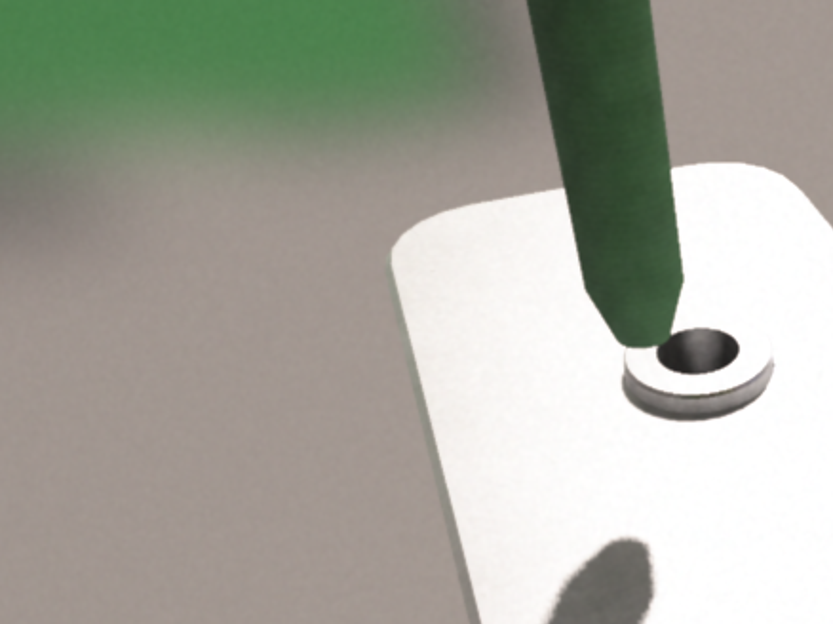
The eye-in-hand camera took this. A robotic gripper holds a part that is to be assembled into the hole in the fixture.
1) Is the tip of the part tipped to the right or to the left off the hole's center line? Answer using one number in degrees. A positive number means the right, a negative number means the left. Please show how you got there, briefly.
Tip at (643, 334)
20 mm back along its center line: (604, 93)
If it were straight, that would be at (601, 96)
The difference has a component of 3.3 px to the right
At about 13.97 px/mm, that's 3.3 / 13.97 = 0.2 mm
Its back end leans asin(0.2 / 20) = 1° that way, so its tip points to the left
So: -1
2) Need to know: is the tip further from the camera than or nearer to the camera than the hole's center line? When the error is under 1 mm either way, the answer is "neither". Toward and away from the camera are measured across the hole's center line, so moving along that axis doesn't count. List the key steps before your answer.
Tip at (643, 334), hole at (698, 350)
Gap along the axis ≈ 11.9 mm
Pushed straight in, it lands at (662, 442)
Its miss has a component of 86.3 px nearer to the camera
Scale that way ≈ 5.96 px/mm
Offset = 86.3 / 5.96 = 14.5 mm
So: Nearer
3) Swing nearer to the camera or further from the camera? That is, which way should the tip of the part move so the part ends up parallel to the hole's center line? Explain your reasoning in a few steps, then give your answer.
Tip at (643, 334)
20 mm back along its center line: (604, 93)
If it were straight, that would be at (601, 96)
The difference has a component of 3.5 px further from the camera
At about 5.51 px/mm, that's 3.5 / 5.51 = 0.6 mm
Its back end leans asin(0.6 / 20) = 2° that way, so its tip points nearer to the camera
So: Further
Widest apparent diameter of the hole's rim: 85 px
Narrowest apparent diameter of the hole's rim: 48 px
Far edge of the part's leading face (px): (641, 319)
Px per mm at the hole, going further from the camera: 5.4
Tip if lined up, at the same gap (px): (684, 246)
